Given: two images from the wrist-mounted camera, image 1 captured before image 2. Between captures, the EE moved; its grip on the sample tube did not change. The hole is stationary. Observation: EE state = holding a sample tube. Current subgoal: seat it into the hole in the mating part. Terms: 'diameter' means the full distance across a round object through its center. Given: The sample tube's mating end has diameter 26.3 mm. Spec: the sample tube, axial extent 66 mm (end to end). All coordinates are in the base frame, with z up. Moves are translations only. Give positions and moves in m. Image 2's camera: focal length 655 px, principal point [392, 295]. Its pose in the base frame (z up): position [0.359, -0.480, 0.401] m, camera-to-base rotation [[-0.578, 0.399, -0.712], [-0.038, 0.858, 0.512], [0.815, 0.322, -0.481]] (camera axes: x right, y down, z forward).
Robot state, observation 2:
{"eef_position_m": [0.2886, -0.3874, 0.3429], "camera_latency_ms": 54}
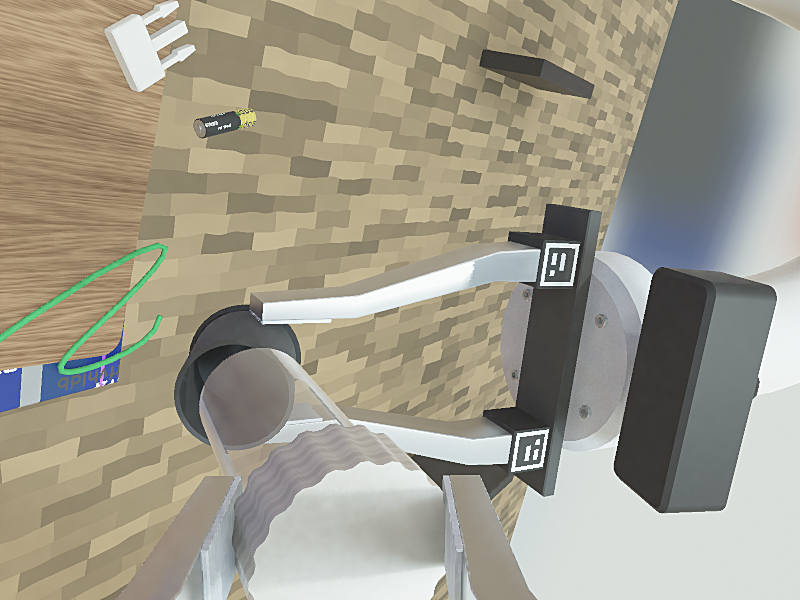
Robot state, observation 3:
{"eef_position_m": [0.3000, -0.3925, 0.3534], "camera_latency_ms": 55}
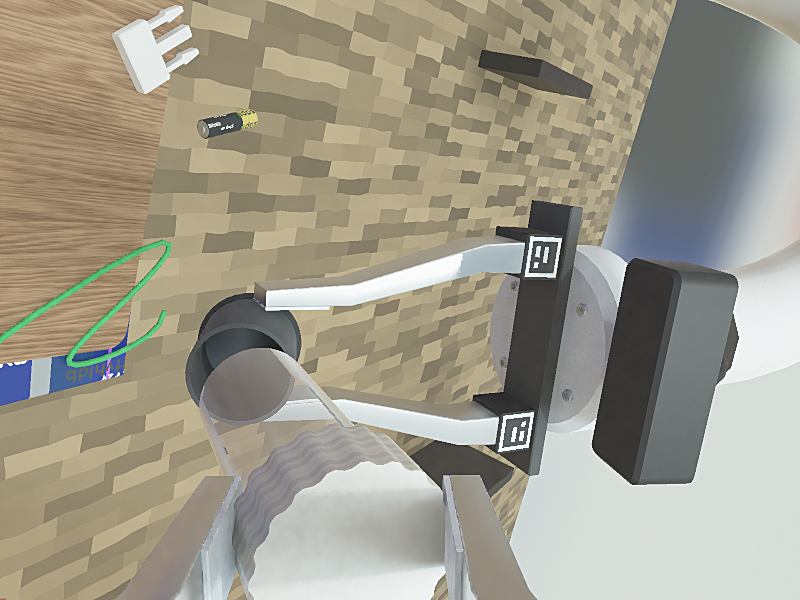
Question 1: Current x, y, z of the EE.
[0.3000, -0.3925, 0.3534]

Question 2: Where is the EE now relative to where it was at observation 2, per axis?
[0.0114, -0.0051, 0.0105]

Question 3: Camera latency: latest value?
55 ms
